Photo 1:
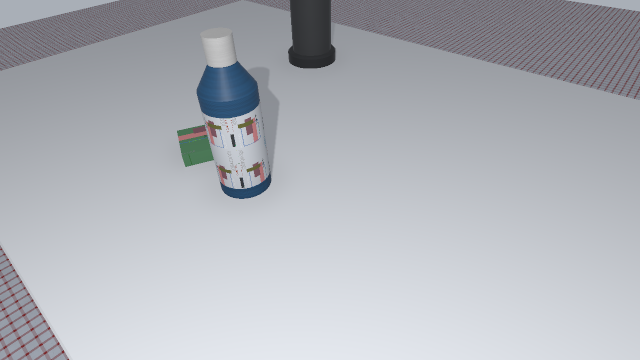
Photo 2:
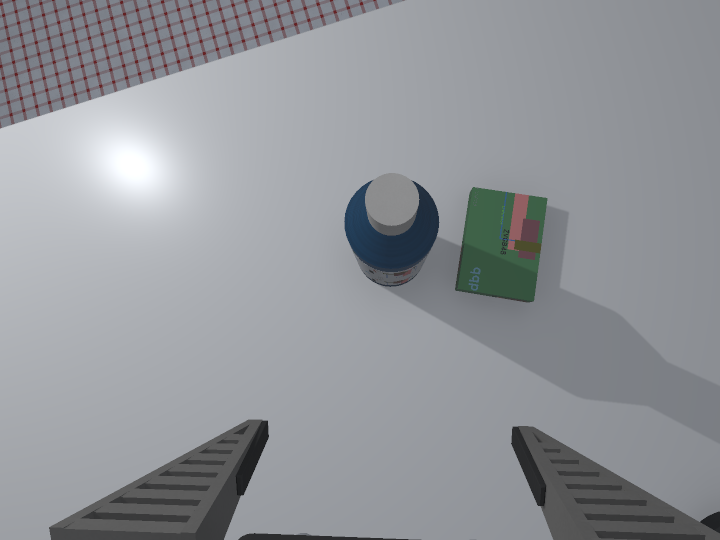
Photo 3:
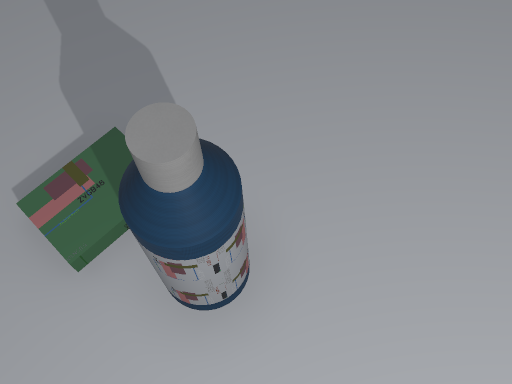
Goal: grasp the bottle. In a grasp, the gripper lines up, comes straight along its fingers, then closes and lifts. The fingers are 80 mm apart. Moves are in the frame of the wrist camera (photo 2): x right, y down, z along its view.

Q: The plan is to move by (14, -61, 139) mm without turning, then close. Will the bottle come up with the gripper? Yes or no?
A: No

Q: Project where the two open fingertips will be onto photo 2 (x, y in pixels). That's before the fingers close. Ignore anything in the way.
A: (333, 257) and (463, 258)

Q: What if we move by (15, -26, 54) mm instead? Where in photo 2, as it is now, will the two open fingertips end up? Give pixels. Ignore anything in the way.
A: (324, 331) and (506, 333)

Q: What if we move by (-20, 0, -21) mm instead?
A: (185, 451) and (462, 459)

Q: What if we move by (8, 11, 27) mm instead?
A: (303, 434) and (510, 439)

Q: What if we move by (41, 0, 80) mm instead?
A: (380, 376) and (543, 379)

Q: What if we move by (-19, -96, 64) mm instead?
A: (254, 178) and (426, 177)

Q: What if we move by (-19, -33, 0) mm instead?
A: (212, 330) and (453, 333)

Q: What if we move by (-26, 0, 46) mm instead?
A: (228, 393) and (415, 397)

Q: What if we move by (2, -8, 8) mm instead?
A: (279, 399) and (510, 404)
